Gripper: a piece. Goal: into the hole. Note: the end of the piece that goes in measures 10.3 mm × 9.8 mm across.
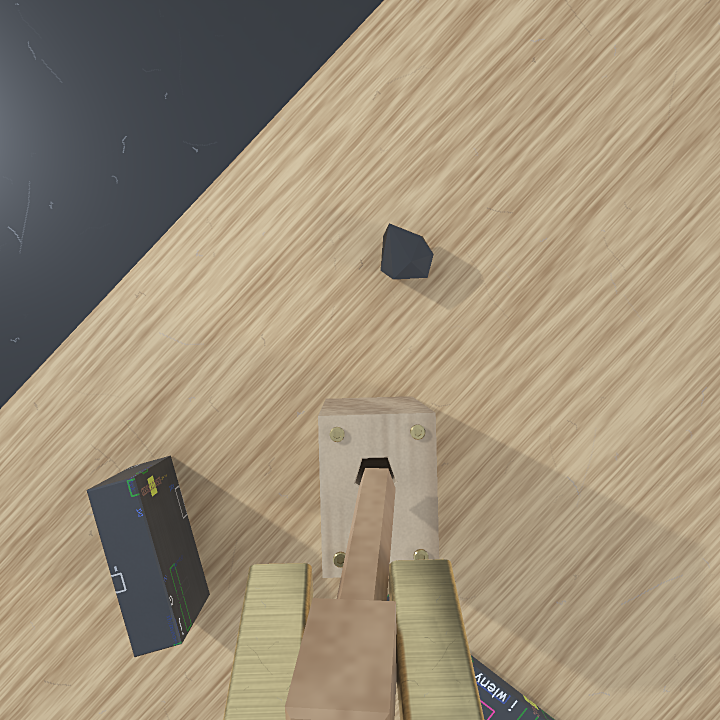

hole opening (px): (375, 475)
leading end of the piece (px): (377, 482)
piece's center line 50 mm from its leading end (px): (359, 602)
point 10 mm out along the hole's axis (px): (377, 483)
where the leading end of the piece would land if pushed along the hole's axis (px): (375, 475)
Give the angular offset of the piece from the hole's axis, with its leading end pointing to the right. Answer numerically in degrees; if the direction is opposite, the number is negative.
7
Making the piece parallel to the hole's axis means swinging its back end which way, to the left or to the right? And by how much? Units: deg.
right, 7°
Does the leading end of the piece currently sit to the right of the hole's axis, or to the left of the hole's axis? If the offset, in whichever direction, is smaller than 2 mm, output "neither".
neither
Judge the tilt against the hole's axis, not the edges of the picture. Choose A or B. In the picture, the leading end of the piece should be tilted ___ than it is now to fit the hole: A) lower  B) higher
A
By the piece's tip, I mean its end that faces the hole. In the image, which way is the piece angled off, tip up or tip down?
Tip up
